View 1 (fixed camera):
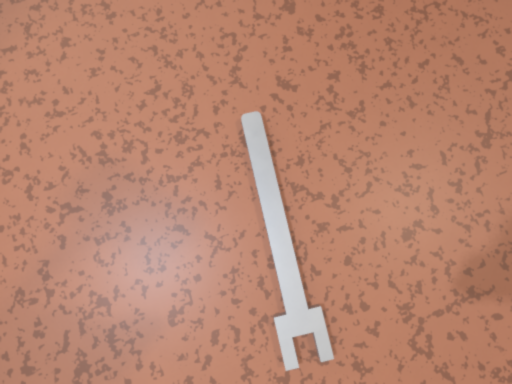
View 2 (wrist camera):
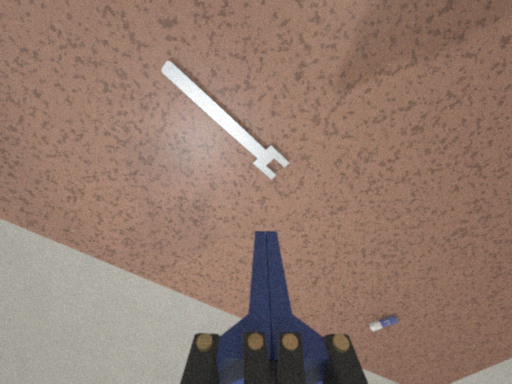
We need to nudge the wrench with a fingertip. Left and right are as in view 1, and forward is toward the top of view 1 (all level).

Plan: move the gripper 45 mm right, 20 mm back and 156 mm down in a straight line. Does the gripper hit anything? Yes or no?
No
